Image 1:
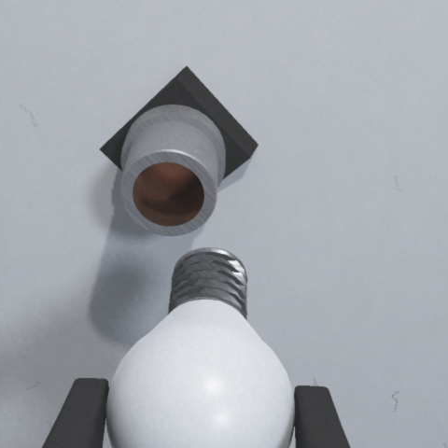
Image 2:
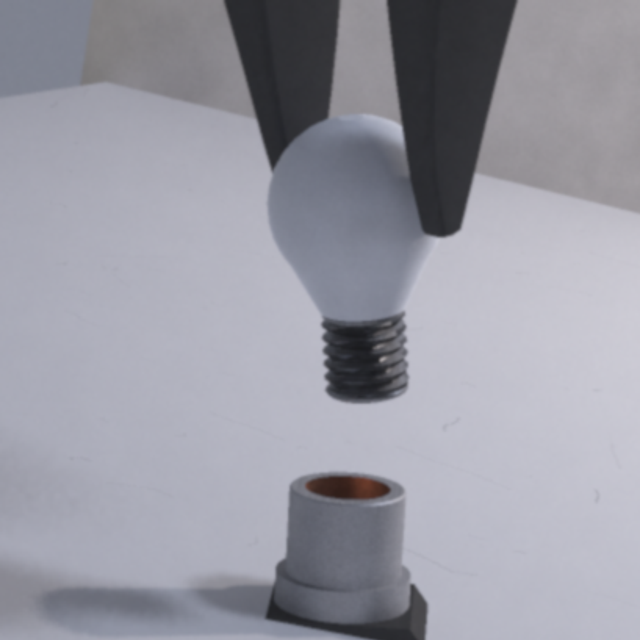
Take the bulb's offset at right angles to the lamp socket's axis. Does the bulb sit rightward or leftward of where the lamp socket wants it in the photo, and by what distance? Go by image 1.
Rightward, 11.4 mm
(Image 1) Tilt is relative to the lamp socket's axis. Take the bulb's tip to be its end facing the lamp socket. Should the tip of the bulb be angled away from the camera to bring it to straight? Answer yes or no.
yes
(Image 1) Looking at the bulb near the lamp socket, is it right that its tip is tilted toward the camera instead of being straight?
Yes
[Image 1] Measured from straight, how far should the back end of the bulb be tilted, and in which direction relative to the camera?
8°, toward the camera
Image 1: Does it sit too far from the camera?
Yes.
